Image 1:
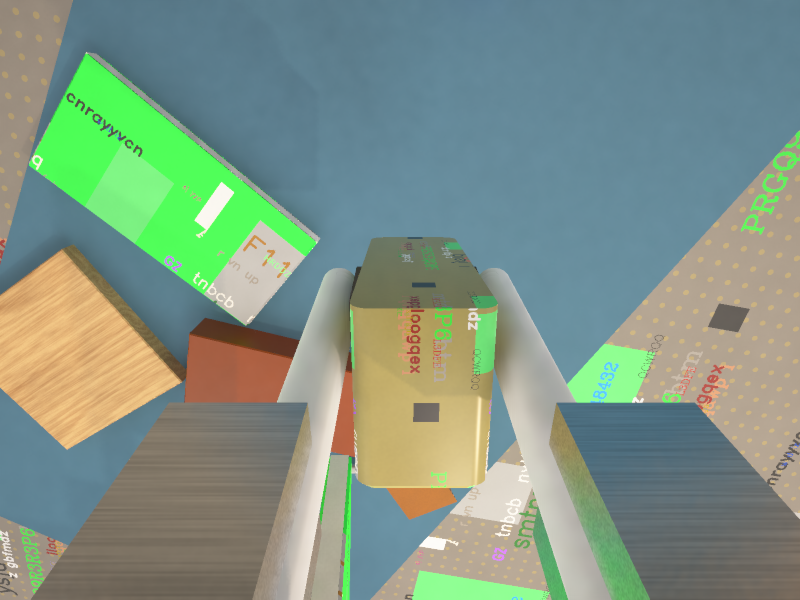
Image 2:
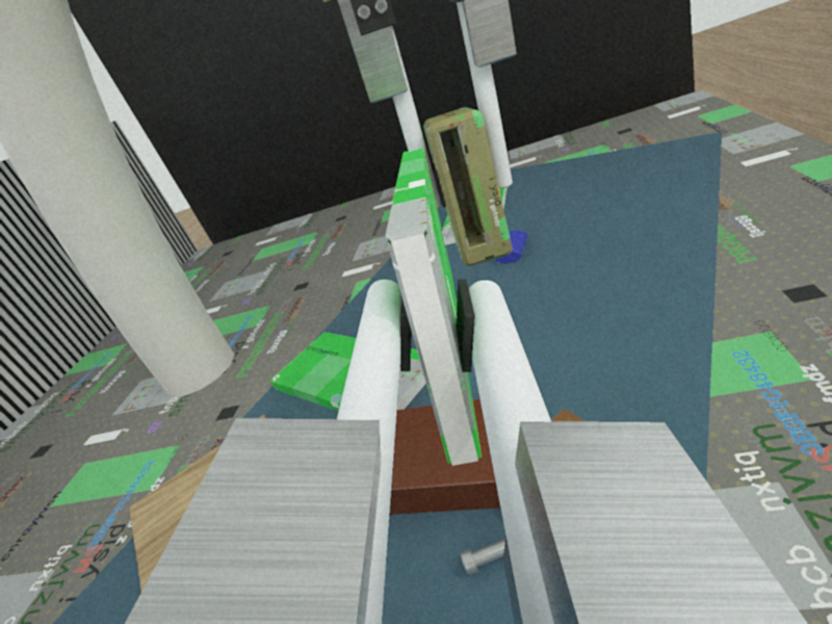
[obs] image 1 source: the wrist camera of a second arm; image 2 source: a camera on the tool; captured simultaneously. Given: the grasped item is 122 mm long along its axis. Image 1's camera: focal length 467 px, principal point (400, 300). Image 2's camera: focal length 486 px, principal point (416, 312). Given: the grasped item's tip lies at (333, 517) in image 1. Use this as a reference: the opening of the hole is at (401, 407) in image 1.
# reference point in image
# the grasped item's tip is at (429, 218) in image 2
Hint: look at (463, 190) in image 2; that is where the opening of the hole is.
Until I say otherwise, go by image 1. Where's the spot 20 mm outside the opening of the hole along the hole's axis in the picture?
(401, 468)
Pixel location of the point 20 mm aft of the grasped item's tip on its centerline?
(333, 569)
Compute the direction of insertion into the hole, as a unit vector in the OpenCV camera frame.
[0.00, -0.96, -0.29]
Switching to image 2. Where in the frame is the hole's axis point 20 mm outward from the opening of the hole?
(469, 198)
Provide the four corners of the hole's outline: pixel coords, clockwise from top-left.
(439, 133), (457, 127), (486, 242), (469, 247)
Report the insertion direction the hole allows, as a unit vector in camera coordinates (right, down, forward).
[-0.03, -0.42, 0.91]
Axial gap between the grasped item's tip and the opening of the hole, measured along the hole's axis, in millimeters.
36.5 mm
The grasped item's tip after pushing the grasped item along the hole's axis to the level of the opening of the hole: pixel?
(425, 200)
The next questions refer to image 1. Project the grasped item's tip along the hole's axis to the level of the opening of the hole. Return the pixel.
(327, 408)
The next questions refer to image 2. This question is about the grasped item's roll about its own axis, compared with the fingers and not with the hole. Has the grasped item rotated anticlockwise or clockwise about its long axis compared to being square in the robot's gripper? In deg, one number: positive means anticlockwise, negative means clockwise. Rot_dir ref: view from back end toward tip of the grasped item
14
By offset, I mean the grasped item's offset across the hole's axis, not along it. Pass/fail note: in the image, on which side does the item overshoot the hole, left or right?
Left
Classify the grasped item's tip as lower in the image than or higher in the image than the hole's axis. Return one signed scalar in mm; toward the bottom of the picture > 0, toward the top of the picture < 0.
5.1
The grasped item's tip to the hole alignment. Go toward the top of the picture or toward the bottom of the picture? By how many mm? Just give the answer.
5.1 mm up
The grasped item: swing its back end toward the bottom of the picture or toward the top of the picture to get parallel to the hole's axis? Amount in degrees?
1° up
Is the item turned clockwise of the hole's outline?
Yes.
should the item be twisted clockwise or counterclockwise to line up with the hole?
counterclockwise
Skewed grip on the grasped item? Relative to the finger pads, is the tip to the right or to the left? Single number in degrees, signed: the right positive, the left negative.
0
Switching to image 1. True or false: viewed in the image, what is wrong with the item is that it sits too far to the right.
False
